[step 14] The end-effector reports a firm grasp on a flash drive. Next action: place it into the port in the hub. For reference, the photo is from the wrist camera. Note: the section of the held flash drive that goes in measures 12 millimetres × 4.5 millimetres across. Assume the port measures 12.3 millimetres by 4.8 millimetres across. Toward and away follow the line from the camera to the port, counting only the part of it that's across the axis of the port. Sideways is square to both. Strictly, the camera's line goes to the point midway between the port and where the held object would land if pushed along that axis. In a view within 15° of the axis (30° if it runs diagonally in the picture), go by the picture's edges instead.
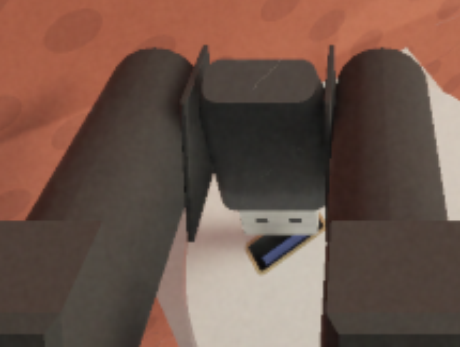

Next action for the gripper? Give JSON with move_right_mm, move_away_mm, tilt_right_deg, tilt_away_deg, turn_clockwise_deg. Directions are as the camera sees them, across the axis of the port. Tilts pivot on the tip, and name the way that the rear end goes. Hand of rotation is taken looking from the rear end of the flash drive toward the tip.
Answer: {"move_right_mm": -0.1, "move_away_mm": -0.9, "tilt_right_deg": -3, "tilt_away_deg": -1, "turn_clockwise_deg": -35}
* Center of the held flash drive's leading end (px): (282, 220)
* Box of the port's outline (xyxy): [247, 202, 324, 273]
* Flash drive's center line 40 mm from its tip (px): (261, 93)
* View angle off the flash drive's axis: 22°
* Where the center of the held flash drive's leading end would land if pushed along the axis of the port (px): (285, 231)
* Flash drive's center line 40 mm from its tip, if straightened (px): (248, 102)
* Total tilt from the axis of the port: 3°
